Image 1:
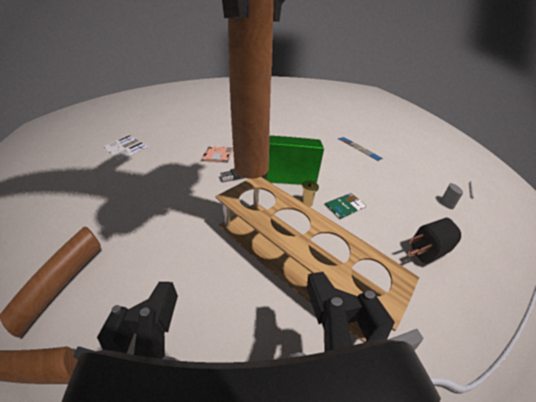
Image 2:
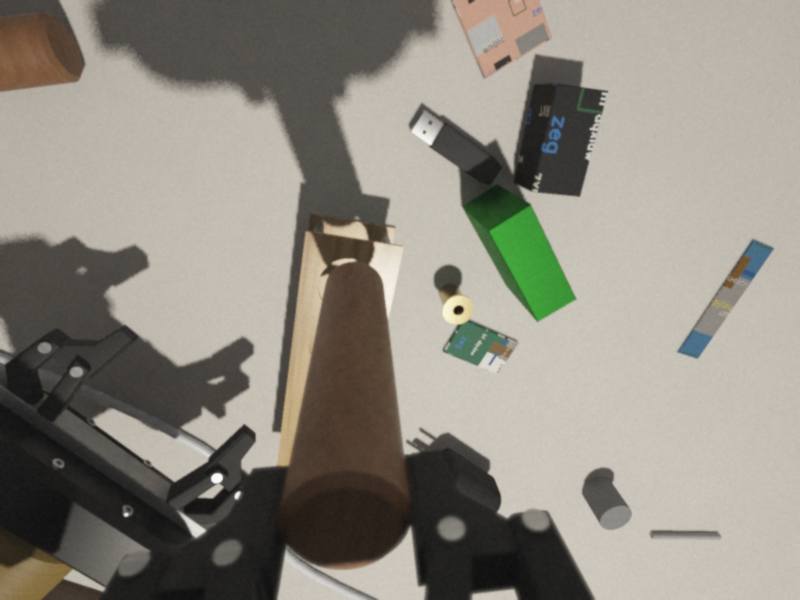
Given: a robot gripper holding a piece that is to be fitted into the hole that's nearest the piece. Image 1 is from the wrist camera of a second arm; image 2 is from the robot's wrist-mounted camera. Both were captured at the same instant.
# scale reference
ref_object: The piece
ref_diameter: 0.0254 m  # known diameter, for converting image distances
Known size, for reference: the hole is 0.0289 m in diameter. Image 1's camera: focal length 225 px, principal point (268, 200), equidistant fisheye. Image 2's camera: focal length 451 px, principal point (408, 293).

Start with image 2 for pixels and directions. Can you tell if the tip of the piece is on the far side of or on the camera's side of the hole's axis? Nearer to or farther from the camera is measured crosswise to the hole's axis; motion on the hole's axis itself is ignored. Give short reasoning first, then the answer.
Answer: Image 2: leading end at (354, 287), hole at (348, 287)
Image 1: leading end at (251, 170), hole at (257, 198)
Let g be the gap along the axis, d the offset away from image 2's camera, and s the offset to the right in image 2
s ≈ 3.1 mm
In image 2 it looks 0.2 mm out along the axis: 0.39 g + 0.92 d - 0.02 s = 0.2
In image 1 it looks 20.6 mm out along the axis: 0.77 g - 0.35 d + 0.53 s = 20.6
Solving: g = 20.8 mm, d = -8.5 mm
Answer: Camera's side

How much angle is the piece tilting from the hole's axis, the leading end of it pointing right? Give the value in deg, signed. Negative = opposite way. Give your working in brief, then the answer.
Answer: Leading end at (354, 287)
50 mm back along its center line: (352, 343)
If it were straight, that would be at (358, 345)
The difference has a component of 6.1 px left
At about 3.01 px/mm, that's 6.1 / 3.01 = 2.0 mm
Its rear end leans asin(2.0 / 50) = 2° that way, so its leading end points right
Answer: +2

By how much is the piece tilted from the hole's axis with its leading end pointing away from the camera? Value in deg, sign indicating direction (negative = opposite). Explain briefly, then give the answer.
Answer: Leading end at (354, 287)
50 mm back along its center line: (352, 343)
If it were straight, that would be at (358, 345)
The difference has a component of 2.1 px towards the camera
At about 2.6 px/mm, that's 2.1 / 2.6 = 0.8 mm
Its rear end leans asin(0.8 / 50) = 1° that way, so its leading end points away from the camera
Answer: +1

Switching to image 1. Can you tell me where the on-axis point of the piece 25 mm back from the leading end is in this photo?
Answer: (250, 140)

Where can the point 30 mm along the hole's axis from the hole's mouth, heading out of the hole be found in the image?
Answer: (258, 165)

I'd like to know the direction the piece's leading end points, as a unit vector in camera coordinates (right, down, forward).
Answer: [-0.02, 0.75, 0.66]

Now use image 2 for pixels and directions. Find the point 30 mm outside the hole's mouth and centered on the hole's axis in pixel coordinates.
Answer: (349, 314)

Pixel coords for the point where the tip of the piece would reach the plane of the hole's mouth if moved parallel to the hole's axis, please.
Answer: (353, 270)

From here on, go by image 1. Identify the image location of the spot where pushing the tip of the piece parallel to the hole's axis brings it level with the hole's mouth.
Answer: (251, 192)
